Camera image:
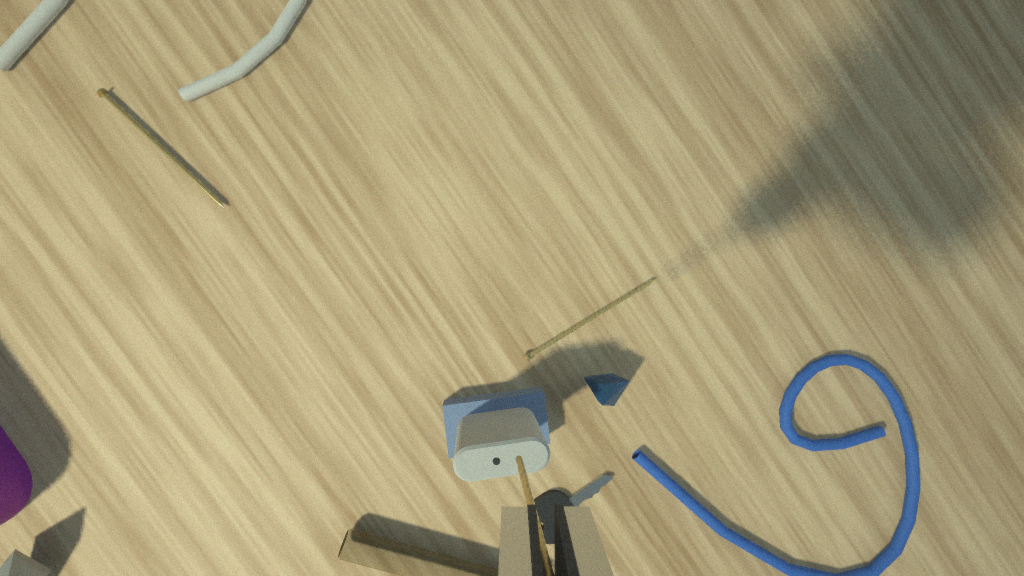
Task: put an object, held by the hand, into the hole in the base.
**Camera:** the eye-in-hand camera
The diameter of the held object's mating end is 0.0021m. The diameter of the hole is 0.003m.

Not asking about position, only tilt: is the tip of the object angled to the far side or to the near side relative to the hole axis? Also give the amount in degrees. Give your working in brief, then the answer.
If it were straight, the object would be seen about 20° from end-on
It's seen about 20° from end-on
Its rear end leans 20 - 20 = 0°
=> 0°
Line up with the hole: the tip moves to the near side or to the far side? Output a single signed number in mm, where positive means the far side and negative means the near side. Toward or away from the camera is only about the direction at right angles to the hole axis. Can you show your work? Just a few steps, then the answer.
Tip at (518, 455), hole at (496, 461)
Gap along the axis ≈ 40.2 mm
Pushed straight in, it lands at (508, 418)
Its miss has a component of 39.1 px to the near side
Scale that way ≈ 2.62 px/mm
Offset = 39.1 / 2.62 = 14.9 mm
=> 14.9
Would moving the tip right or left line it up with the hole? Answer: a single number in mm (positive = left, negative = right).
7.4
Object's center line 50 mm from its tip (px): (541, 546)
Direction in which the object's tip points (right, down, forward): [-0.07, 0.00, 1.00]
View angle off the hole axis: 20°
